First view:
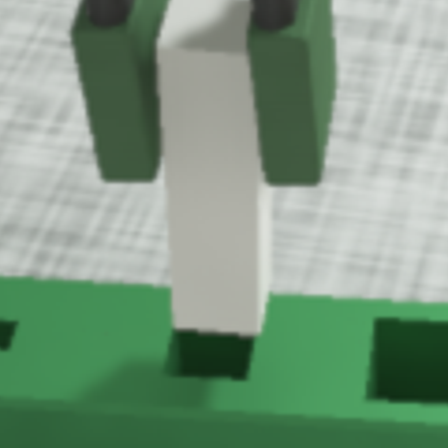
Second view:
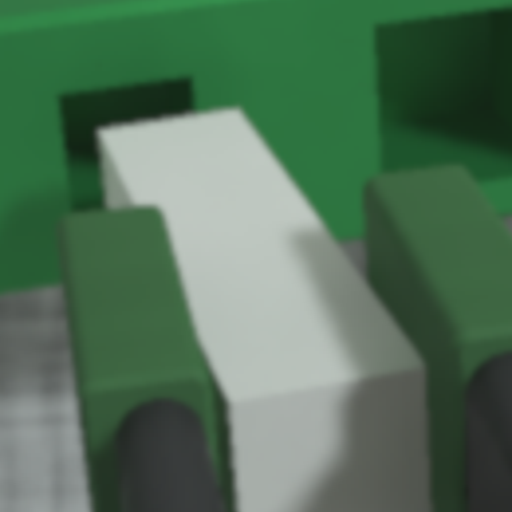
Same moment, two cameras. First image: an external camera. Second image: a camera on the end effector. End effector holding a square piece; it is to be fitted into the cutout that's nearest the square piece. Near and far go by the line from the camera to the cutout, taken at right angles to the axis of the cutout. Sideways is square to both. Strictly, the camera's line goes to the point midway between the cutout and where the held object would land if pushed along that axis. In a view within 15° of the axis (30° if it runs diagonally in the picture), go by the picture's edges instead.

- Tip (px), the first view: (223, 301)
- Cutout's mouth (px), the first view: (210, 347)
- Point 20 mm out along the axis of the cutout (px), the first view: (202, 255)
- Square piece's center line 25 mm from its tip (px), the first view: (219, 177)
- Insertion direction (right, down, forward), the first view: [-0.05, 0.69, 0.72]
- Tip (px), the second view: (175, 184)
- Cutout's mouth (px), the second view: (131, 148)
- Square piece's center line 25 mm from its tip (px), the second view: (237, 297)
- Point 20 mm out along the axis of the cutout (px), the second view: (164, 228)
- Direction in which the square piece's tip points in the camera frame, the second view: [-0.19, -0.31, 0.93]
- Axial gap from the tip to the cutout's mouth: 10.5 mm
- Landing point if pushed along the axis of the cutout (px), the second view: (157, 145)
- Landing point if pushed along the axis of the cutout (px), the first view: (227, 349)
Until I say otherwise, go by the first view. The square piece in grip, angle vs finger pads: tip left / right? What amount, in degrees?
5.0 deg left
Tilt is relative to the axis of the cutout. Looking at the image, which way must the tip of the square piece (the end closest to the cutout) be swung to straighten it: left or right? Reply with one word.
right
